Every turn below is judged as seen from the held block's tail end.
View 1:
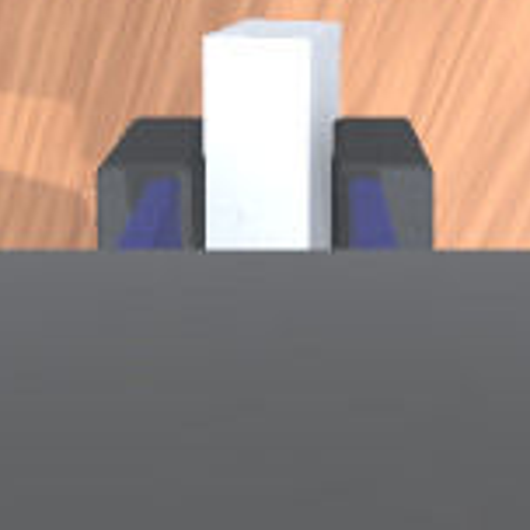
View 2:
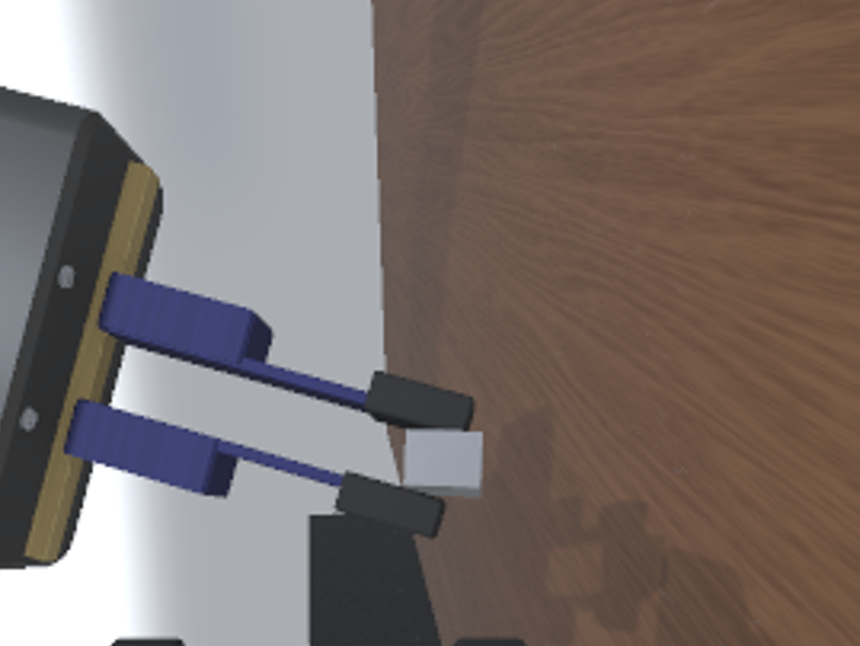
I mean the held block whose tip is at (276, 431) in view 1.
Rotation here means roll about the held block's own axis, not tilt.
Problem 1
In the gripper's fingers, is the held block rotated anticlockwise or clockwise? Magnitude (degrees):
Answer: 14 deg clockwise
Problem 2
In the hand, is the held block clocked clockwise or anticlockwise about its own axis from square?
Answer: Clockwise
